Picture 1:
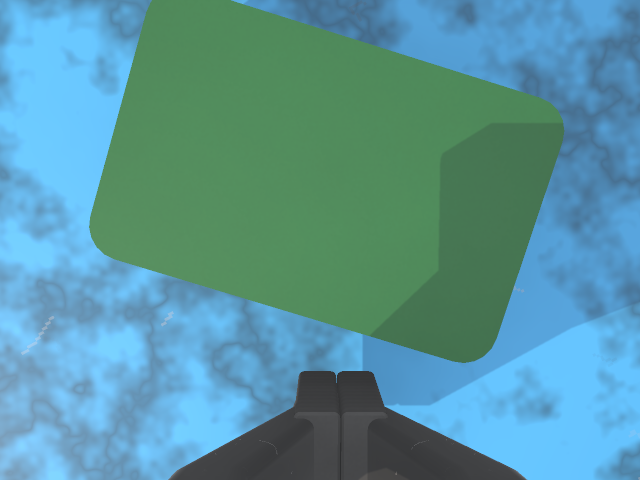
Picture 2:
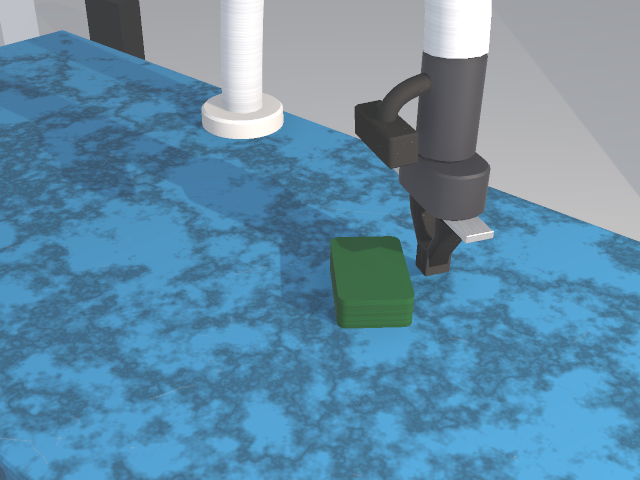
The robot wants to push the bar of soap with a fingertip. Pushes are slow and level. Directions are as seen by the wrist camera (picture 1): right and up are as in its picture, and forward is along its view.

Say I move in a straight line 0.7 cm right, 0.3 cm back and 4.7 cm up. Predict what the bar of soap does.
It slides, and turns counterclockwise by about 25° (seen from above).
